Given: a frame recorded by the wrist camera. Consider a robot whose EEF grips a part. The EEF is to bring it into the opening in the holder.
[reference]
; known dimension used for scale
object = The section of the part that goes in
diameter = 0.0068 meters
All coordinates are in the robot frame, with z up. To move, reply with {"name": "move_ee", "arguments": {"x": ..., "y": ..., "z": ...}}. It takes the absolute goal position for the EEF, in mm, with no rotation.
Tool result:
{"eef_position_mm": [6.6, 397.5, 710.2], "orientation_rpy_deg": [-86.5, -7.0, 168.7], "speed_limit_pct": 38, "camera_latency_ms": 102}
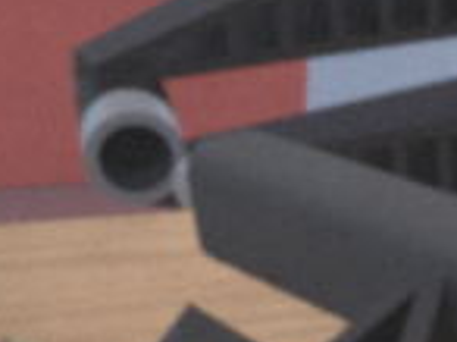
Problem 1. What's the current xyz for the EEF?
[6.6, 397.5, 710.2]
